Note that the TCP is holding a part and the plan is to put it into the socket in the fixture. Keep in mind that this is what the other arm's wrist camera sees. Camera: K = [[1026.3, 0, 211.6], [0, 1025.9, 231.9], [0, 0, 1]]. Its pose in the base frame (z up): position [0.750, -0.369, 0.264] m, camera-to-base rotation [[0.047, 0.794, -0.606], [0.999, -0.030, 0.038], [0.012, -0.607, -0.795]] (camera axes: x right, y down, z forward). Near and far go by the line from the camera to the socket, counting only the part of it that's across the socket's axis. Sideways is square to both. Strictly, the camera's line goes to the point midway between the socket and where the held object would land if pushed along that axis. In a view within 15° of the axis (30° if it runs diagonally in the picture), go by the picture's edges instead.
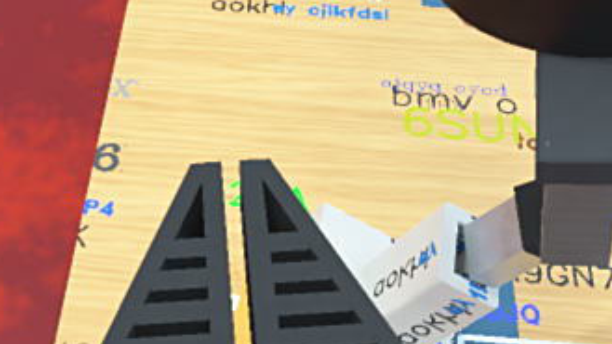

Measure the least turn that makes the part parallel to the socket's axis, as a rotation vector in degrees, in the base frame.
[5, -1, 0]

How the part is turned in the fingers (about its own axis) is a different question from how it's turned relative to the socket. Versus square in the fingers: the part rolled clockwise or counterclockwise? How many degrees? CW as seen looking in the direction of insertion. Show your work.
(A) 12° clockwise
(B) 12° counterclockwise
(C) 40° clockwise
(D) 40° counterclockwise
Across its tip, its midline runs from x=474, y=233 to x=480, y=283
Square in the fingers, that would run from x=479, y=235 to x=476, y=281
So it's rolled about 12° counterclockwise
=> B

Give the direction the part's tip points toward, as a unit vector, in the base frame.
[-0.13, -0.52, -0.85]

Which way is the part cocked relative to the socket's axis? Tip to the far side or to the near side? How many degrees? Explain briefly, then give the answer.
Tip at x=477, y=258
10 mm back along its center line: x=507, y=241
If it were straight, that would be at x=504, y=240
The difference has a component of 1.4 px to the far side
At about 2.52 px/mm, that's 1.4 / 2.52 = 0.6 mm
Its back end leans asin(0.6 / 10) = 3° that way, so its tip points to the near side
=> Near side, 3°

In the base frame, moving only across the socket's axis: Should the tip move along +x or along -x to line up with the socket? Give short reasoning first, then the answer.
Move toward the bottom of the picture ≈ -1.7 mm, along [0.77, 0.52, -0.36]
Move to the far side ≈ -0.4 mm, along [-0.62, 0.73, -0.28]
x: -1.7 × 0.77 + -0.4 × -0.62 = -1.1 mm
=> -x

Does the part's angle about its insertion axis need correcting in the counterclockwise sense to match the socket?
No.

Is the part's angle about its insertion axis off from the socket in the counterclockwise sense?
Yes.
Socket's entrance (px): x=471, y=254
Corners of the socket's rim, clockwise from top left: x=459, y=222, x=486, y=237, x=483, y=286, x=455, y=271
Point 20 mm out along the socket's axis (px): x=526, y=216
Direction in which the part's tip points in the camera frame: [-0.53, 0.43, 0.73]

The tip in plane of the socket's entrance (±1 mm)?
Yes
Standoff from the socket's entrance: 0.6 mm
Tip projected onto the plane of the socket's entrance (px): x=476, y=259
